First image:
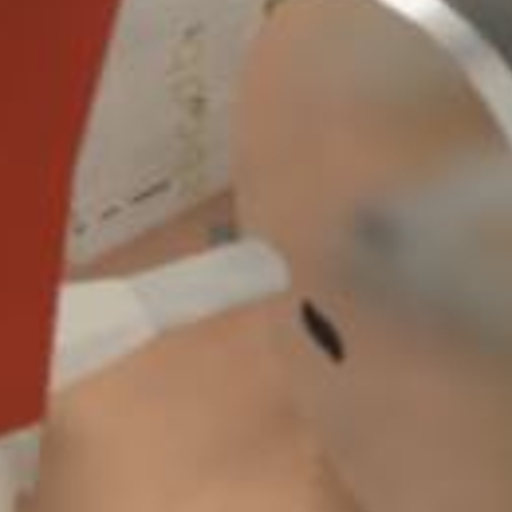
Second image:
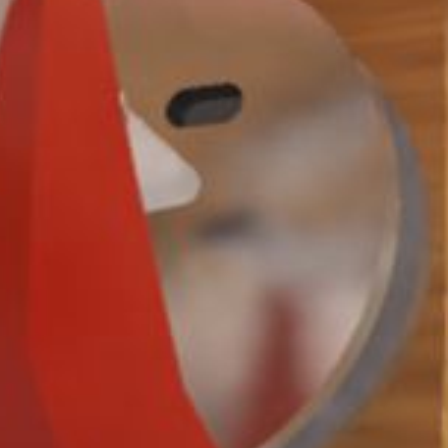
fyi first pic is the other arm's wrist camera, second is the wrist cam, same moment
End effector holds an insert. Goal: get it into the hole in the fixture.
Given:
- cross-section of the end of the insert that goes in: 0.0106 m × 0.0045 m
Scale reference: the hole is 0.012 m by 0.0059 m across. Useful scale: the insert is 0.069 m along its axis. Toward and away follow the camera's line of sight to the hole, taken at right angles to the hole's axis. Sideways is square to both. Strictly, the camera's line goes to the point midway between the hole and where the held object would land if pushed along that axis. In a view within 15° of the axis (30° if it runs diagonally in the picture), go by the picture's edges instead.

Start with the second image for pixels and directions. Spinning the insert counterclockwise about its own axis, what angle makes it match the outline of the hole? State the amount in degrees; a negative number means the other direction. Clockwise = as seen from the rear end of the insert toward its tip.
-11
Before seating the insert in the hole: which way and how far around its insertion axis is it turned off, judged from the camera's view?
counterclockwise 11°
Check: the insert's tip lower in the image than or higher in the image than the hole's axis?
Lower
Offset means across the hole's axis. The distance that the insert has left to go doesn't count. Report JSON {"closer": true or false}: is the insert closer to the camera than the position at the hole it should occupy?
{"closer": true}
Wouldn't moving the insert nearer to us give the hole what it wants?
No
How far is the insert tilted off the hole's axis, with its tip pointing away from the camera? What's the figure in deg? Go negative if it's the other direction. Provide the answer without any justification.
+1
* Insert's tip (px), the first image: [272, 262]
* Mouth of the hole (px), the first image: [321, 331]
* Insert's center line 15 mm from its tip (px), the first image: [163, 298]
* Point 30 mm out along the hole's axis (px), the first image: [123, 403]
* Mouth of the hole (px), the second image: [203, 105]
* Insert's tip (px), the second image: [162, 192]
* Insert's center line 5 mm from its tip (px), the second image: [143, 176]
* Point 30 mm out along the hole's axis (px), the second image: [71, 1]
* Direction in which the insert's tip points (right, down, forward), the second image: [0.37, 0.54, 0.76]
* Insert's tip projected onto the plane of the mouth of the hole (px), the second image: [194, 210]
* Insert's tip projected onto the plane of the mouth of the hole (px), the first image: [324, 245]
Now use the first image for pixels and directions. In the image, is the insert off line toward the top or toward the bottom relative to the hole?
Toward the top
